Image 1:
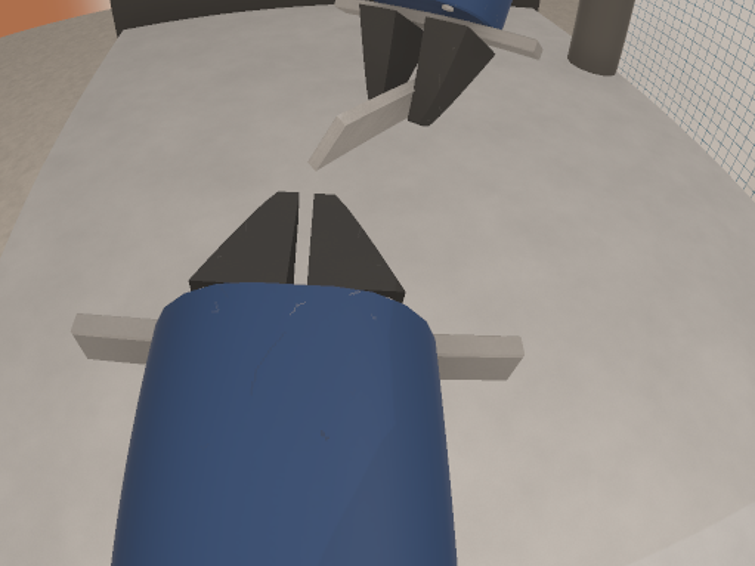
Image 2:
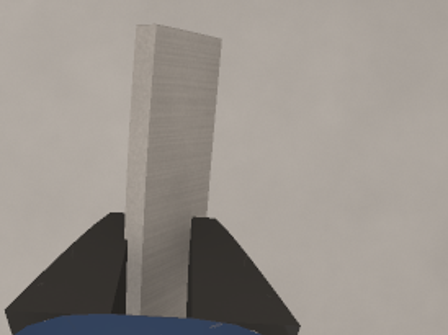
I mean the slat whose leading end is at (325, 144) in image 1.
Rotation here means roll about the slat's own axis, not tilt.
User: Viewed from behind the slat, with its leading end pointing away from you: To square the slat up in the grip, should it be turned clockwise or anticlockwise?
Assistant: clockwise
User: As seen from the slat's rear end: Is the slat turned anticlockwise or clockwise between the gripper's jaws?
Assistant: anticlockwise
